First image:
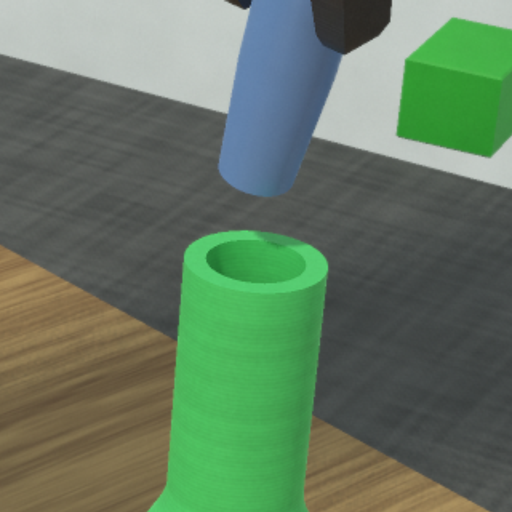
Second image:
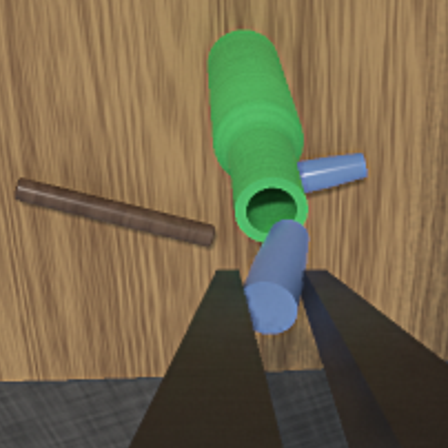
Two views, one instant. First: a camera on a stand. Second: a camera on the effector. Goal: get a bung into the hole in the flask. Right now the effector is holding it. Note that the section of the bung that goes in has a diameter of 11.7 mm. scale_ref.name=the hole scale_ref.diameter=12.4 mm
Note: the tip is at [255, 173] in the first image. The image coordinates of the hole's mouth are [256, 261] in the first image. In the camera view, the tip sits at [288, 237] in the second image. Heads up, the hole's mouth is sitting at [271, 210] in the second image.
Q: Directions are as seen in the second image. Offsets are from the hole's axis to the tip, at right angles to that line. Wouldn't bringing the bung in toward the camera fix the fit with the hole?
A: Yes
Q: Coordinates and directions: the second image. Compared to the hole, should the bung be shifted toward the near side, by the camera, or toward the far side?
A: Toward the near side, 2 mm.
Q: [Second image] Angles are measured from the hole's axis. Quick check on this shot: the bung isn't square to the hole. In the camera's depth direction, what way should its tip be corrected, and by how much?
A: Toward the camera, 3.9°
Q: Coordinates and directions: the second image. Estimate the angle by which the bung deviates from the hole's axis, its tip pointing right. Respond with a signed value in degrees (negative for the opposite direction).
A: 13.5
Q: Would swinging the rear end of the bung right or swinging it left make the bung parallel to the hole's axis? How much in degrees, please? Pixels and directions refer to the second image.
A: right, 13.5 degrees
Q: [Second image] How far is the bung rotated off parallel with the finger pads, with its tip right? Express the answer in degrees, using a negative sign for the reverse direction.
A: 14.0
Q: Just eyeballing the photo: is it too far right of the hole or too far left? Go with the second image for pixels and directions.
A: It's too far right.
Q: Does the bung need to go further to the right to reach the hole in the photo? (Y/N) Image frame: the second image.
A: N
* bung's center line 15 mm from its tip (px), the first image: [285, 70]
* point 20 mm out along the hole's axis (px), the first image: [270, 108]
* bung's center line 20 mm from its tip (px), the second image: [275, 280]
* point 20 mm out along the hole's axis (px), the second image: [279, 252]
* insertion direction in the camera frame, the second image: [-0.01, -0.48, 0.88]
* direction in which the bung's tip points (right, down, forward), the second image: [0.24, -0.46, 0.86]
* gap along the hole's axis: 10 mm
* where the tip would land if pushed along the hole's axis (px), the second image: [284, 217]
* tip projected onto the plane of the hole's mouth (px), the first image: [249, 248]
